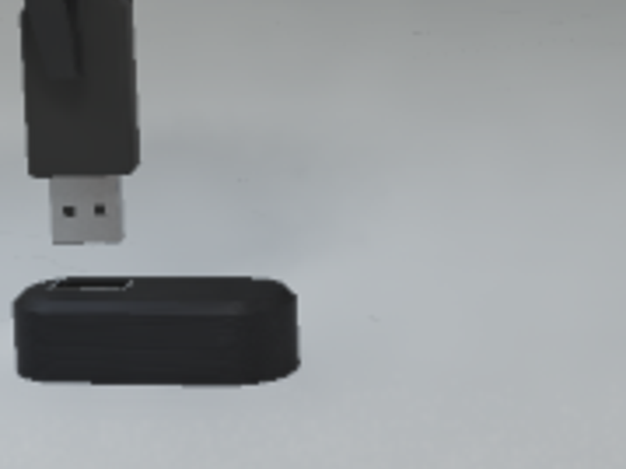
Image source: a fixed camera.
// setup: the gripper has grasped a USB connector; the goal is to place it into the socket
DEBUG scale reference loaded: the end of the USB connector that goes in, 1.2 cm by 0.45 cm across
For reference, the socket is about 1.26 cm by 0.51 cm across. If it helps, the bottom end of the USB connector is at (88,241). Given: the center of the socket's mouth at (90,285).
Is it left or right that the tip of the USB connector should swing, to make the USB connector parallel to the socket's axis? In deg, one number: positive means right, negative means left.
0

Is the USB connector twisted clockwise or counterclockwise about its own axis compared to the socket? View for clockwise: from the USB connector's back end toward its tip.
Counterclockwise

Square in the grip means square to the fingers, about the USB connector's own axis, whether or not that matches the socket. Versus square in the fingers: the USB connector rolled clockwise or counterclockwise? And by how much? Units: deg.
17° counterclockwise

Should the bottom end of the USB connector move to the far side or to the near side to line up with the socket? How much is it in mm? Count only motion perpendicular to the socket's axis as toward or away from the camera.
Hard to tell from this view: somewhere between 9 mm to the near side and 3 mm to the far side. A closer look or another angle would help.

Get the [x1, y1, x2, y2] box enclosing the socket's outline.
[50, 282, 130, 289]

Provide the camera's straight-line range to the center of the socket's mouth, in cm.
45.5 cm

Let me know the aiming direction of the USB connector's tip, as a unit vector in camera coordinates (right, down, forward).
[0.05, 1.00, 0.05]

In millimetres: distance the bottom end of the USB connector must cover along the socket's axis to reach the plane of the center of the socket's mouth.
8 mm

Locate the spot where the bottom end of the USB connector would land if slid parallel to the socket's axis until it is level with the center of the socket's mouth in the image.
(91,285)
